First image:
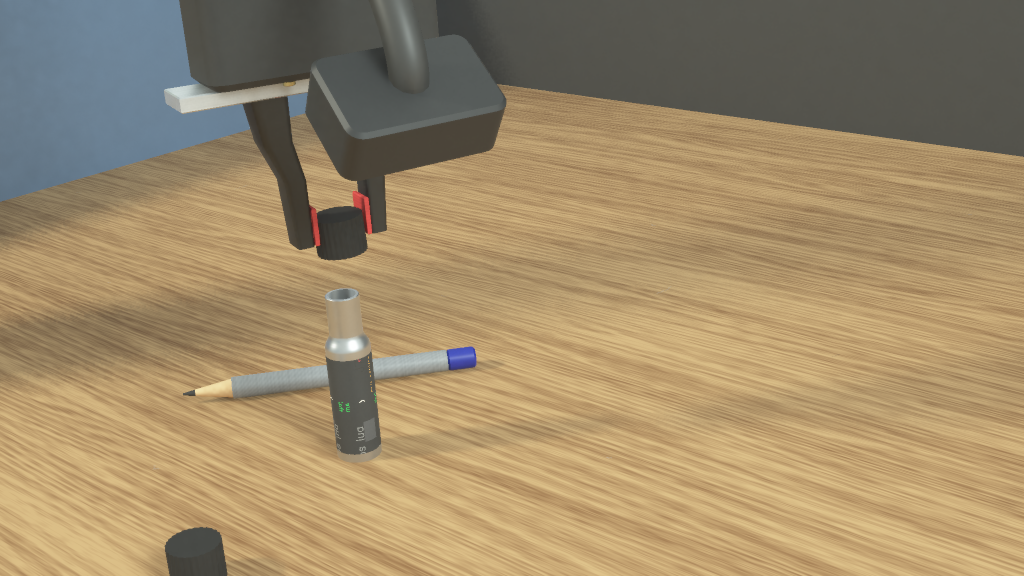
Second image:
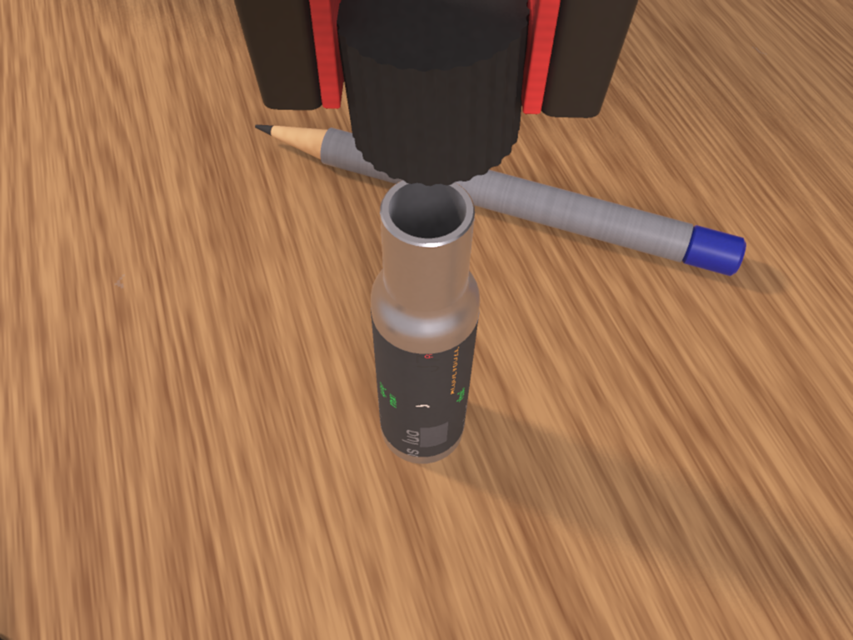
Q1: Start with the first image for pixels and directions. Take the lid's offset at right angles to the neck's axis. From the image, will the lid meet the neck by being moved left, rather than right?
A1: Yes

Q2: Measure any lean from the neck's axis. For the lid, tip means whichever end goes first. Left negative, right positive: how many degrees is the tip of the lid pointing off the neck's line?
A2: 3°

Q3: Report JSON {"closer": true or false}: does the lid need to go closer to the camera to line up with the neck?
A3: {"closer": false}

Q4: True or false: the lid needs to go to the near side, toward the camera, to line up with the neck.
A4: False
